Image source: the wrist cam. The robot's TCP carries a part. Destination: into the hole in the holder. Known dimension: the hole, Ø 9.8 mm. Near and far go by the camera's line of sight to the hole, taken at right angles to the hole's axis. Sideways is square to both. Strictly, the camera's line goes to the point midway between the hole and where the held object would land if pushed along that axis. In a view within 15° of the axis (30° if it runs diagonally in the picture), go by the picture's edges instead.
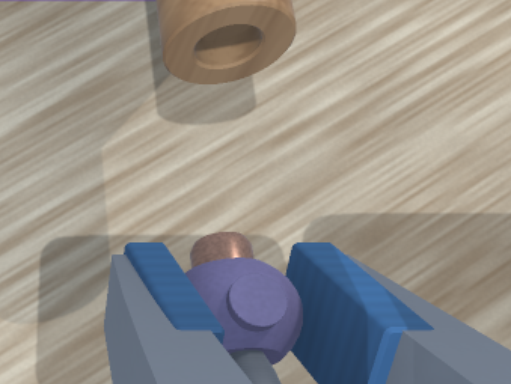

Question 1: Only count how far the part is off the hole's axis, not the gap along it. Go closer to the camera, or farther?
Closer.
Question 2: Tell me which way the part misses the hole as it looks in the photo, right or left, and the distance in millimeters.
Left, 5.0 millimeters
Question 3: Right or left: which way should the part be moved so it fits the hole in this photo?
right
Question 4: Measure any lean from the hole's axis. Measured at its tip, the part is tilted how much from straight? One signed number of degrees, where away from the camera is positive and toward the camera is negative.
+1.9°
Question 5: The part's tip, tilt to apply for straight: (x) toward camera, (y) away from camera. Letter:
x
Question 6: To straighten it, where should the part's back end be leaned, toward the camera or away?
It should be leaned away from the camera.
